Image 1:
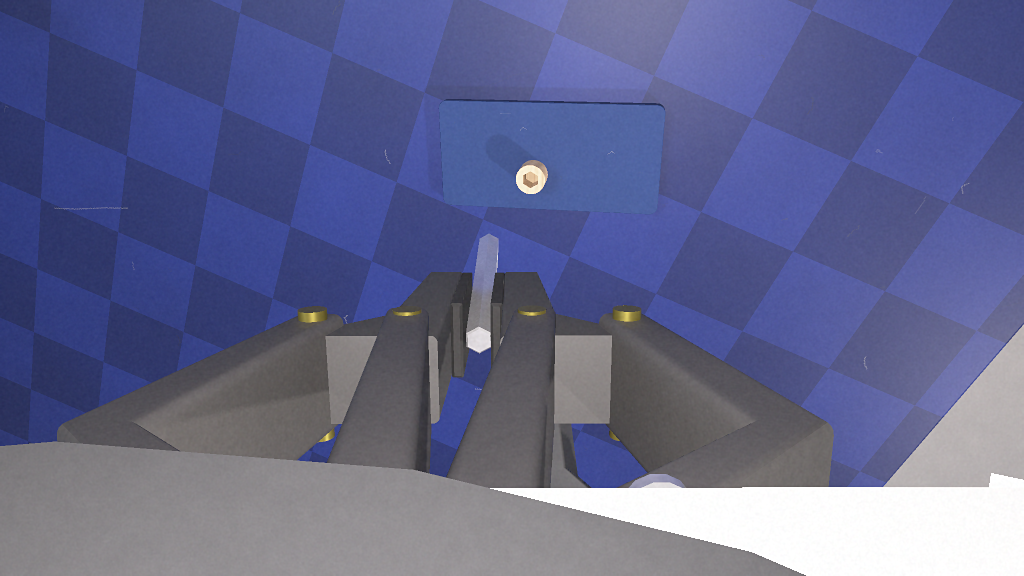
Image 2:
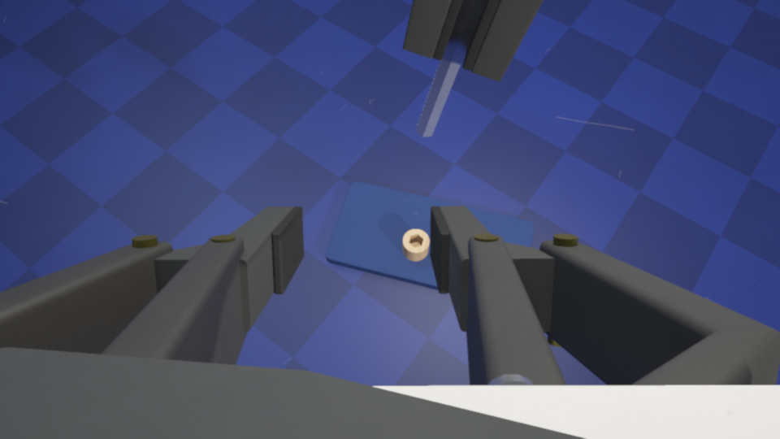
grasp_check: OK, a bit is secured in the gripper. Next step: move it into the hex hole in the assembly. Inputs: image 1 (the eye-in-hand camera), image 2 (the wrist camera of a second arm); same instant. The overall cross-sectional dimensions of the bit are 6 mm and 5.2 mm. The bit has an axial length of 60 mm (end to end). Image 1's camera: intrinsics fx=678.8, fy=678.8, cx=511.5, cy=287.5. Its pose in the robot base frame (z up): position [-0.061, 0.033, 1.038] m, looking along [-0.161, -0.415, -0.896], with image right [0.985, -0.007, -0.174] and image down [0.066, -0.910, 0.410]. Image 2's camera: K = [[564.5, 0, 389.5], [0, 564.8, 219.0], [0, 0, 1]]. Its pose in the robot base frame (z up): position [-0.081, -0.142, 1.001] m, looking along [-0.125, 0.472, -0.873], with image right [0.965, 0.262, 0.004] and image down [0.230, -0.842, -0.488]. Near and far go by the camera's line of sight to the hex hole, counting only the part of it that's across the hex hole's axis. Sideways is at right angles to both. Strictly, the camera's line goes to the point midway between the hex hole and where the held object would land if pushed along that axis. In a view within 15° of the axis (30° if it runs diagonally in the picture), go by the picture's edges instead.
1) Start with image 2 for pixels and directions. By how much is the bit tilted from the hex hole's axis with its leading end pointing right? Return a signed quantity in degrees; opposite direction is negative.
-10
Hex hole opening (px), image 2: (416, 240)
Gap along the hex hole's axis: 71 mm
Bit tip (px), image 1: (489, 243)
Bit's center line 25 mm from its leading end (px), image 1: (485, 276)
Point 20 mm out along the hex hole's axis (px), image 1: (521, 195)
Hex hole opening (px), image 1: (530, 179)
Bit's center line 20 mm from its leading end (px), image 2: (441, 86)
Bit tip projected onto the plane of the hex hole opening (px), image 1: (527, 176)
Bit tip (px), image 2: (424, 130)
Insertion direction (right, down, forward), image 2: [0.00, 0.49, 0.87]
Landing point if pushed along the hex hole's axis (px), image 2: (414, 237)
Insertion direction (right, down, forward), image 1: [0.17, -0.41, 0.90]
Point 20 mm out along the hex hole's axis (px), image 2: (418, 217)
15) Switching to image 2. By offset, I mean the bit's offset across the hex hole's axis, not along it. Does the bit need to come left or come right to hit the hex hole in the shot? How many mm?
Right, 1 mm
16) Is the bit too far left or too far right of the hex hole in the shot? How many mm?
Left, 1 mm
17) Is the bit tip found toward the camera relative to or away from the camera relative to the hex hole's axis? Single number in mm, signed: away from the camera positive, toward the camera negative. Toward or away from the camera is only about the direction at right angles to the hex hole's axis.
1
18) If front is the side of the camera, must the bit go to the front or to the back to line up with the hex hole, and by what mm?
To the front, 1 mm.
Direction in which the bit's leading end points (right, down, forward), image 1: [0.00, -0.39, 0.92]
